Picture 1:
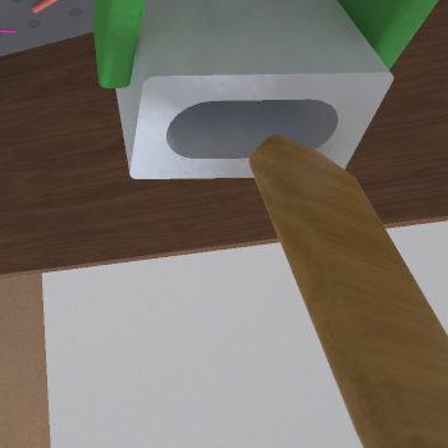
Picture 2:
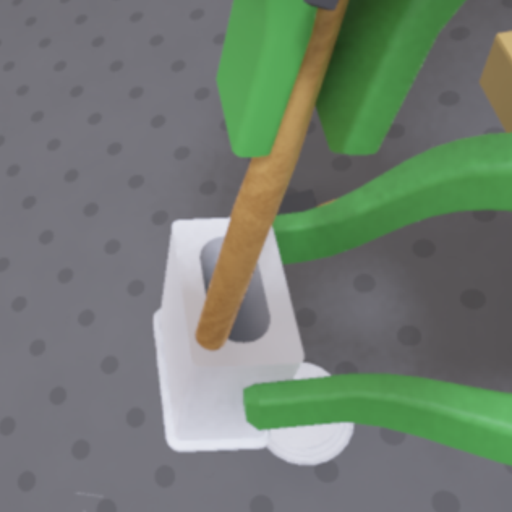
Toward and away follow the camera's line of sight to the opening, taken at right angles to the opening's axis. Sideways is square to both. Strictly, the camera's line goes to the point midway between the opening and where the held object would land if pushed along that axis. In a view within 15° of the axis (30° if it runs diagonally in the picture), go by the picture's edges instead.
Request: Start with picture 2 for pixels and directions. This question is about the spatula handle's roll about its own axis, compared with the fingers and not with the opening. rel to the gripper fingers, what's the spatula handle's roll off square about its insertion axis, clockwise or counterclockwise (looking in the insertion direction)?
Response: clockwise
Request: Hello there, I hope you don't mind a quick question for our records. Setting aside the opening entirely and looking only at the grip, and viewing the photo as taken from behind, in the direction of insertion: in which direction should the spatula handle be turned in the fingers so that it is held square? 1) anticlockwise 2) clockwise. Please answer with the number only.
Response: 1
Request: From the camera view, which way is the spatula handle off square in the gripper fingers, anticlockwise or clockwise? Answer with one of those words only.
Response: clockwise
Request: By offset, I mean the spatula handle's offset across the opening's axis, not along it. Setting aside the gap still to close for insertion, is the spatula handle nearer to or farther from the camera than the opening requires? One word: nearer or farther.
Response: nearer
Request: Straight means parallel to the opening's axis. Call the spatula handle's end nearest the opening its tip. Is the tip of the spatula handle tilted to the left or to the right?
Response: The tip is tilted to the left.
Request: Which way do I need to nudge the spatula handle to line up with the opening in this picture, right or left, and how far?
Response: Right, 1 mm
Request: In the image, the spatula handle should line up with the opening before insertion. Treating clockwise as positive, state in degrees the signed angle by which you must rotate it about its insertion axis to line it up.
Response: -28°
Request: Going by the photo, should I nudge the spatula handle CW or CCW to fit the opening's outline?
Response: Nudge it 28° CCW.
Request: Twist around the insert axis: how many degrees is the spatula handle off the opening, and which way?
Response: 28°, clockwise
